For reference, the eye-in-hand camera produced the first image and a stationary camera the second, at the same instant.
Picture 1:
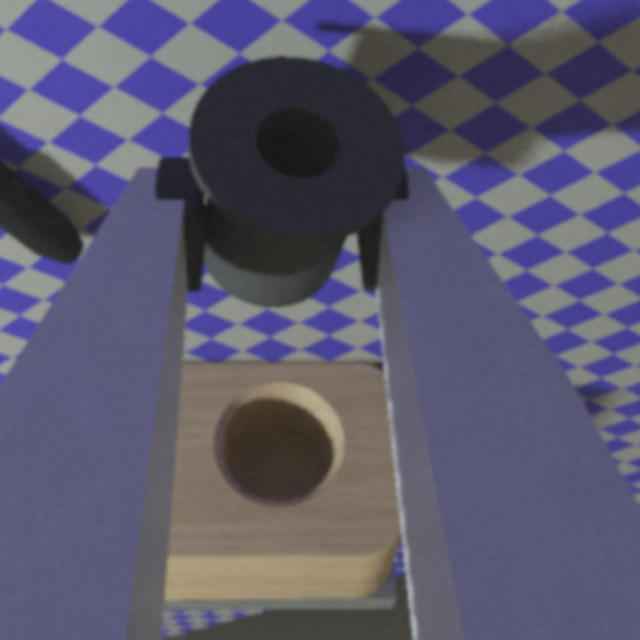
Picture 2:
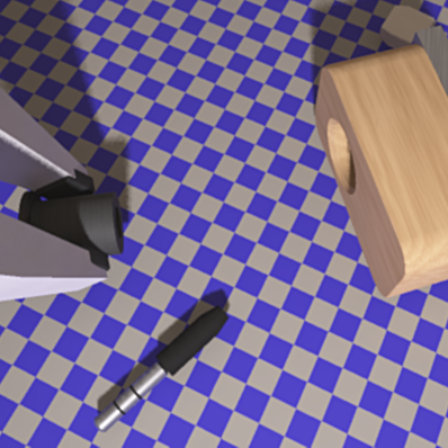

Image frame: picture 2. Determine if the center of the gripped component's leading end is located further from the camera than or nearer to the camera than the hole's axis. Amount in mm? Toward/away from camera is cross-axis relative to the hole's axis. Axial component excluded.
Nearer, 1 mm
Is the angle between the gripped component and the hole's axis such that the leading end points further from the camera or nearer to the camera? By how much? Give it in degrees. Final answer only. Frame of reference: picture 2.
Nearer, 1°
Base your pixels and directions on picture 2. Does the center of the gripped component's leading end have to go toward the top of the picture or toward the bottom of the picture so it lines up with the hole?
Up
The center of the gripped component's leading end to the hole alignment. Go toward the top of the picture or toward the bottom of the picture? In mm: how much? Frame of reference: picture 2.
Up, 2 mm
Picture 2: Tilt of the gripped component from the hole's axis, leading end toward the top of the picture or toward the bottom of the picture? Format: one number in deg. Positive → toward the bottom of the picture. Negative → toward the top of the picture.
8
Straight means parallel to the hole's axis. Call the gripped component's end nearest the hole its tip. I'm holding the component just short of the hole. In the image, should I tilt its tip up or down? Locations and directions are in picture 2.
Up
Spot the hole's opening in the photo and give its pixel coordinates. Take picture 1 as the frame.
(278, 442)
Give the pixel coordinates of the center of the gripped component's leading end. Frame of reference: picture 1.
(269, 245)
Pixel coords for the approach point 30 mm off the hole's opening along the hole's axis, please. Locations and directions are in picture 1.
(280, 392)
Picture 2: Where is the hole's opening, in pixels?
(341, 156)
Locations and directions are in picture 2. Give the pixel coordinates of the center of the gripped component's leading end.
(118, 222)
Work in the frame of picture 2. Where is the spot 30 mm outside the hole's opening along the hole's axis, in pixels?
(270, 175)
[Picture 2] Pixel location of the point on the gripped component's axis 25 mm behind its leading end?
(49, 231)
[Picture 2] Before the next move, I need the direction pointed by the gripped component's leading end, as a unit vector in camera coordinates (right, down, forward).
[0.98, -0.12, 0.14]
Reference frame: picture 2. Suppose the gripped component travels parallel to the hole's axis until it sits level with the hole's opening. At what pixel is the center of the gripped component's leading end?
(343, 162)
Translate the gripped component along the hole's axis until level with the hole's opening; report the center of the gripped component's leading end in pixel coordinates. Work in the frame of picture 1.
(268, 441)
